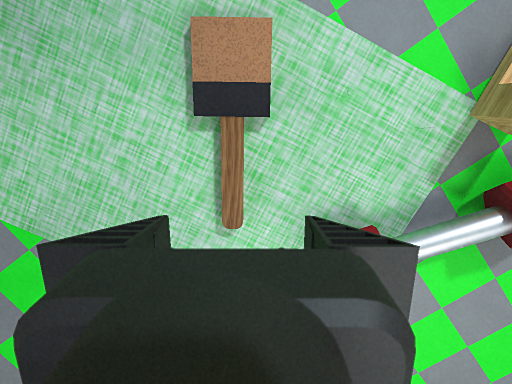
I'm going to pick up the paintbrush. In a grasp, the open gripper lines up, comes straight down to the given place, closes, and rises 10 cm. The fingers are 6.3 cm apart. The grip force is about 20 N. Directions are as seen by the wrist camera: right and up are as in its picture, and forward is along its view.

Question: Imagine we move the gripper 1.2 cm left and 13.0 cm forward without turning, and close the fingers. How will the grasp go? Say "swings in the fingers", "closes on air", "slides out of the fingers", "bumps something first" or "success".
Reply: success
